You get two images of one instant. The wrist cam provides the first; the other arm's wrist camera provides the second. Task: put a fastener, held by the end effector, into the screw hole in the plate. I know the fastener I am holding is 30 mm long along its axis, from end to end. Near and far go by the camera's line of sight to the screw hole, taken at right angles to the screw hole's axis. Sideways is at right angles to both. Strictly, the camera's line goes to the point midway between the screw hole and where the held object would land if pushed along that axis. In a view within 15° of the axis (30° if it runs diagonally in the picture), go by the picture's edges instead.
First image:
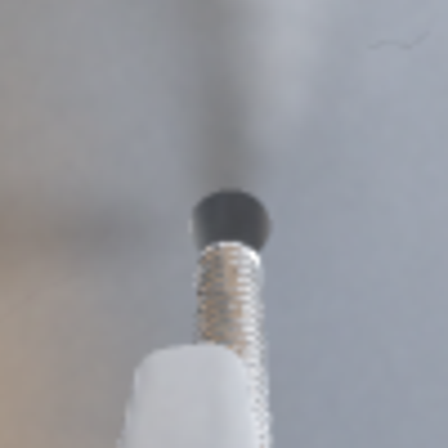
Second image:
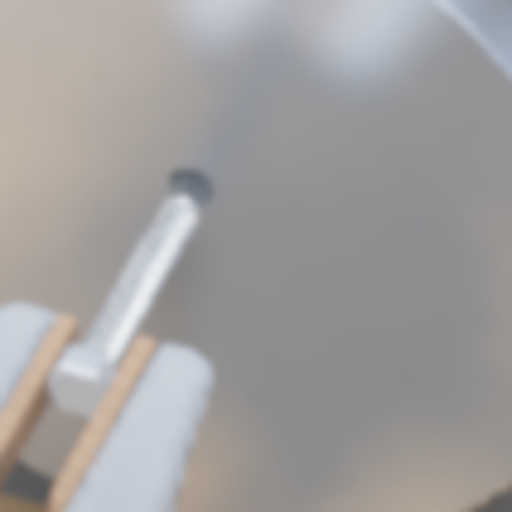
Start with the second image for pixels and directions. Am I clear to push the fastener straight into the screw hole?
Yes. It's lined up and straight, so guide it straight in.

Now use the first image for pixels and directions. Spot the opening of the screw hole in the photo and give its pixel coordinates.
(229, 226)

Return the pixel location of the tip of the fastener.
(228, 268)

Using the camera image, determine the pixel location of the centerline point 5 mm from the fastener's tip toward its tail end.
(230, 321)

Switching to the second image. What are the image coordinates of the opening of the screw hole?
(191, 187)

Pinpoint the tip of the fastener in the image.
(181, 211)

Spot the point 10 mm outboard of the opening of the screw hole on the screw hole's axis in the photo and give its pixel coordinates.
(158, 245)

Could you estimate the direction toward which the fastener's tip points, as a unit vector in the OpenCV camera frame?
[0.30, -0.62, 0.73]

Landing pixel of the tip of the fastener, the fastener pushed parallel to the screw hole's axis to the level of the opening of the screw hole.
(194, 189)

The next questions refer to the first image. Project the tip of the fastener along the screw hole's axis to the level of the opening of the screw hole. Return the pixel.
(227, 231)
